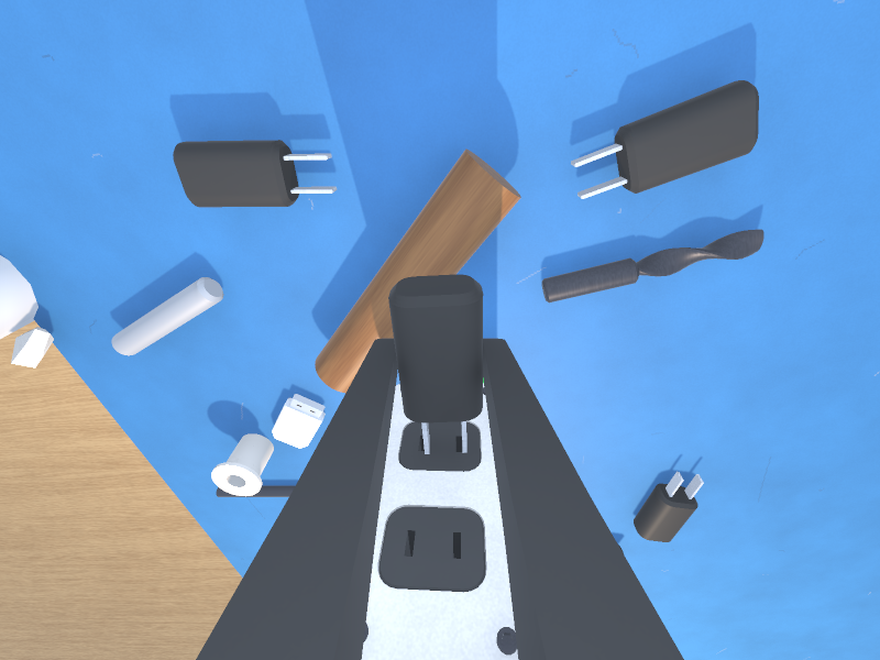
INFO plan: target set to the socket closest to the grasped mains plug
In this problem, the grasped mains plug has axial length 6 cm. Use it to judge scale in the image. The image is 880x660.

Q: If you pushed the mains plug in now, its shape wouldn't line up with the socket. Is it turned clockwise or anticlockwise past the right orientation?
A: It's turned anticlockwise past it.

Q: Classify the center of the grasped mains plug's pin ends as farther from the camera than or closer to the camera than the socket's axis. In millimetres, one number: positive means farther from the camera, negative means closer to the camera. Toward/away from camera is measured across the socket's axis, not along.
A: -2.0

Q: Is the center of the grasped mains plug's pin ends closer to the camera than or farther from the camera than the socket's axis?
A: Closer

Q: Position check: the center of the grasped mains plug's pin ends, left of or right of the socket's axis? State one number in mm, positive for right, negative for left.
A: 1.8

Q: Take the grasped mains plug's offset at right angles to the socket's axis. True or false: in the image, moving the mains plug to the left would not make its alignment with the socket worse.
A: True

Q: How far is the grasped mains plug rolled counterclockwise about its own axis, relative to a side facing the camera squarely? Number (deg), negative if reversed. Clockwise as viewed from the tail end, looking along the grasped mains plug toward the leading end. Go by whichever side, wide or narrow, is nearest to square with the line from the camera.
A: -2
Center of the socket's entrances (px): (440, 443)
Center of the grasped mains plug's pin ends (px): (445, 447)
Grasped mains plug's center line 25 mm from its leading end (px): (442, 390)
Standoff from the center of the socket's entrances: 0.4 mm
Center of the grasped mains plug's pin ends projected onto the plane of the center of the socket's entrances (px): (445, 447)
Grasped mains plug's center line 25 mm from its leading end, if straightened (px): (444, 391)
